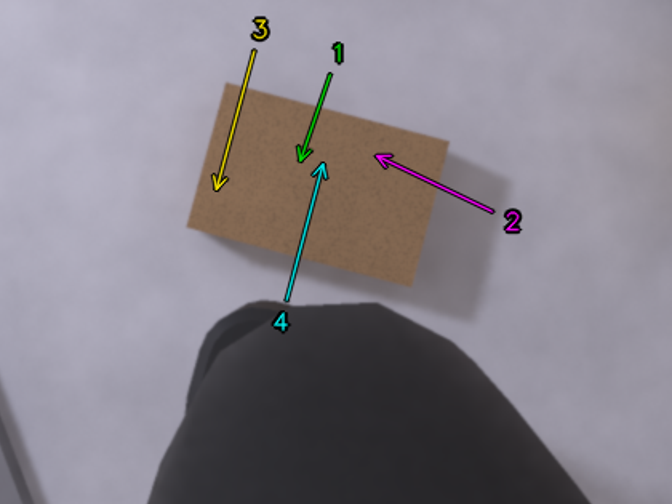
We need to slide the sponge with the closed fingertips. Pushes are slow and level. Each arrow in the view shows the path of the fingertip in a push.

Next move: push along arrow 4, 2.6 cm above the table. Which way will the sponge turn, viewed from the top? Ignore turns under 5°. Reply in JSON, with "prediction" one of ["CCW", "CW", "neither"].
{"prediction": "neither"}
